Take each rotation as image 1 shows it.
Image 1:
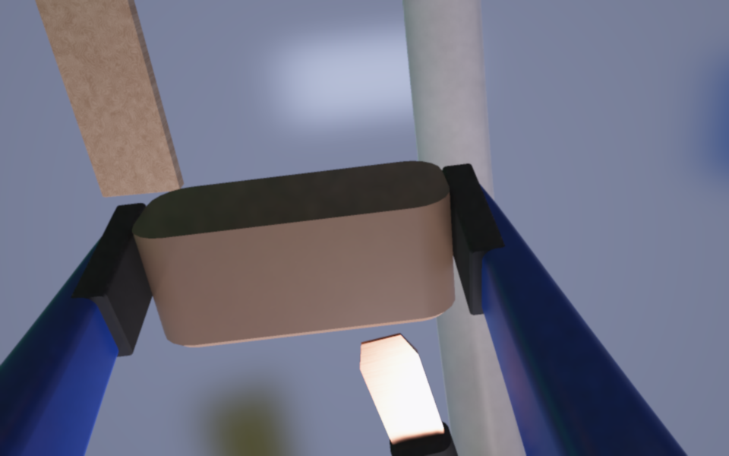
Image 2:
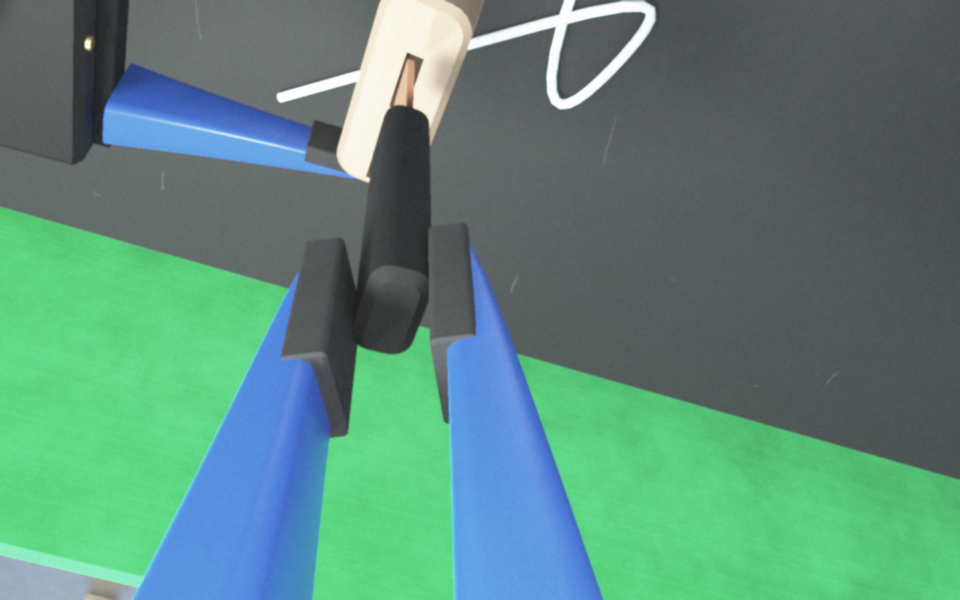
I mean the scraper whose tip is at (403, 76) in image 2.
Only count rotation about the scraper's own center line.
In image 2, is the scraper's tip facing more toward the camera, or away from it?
away
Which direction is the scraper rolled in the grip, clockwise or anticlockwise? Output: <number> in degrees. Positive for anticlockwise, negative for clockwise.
25.4
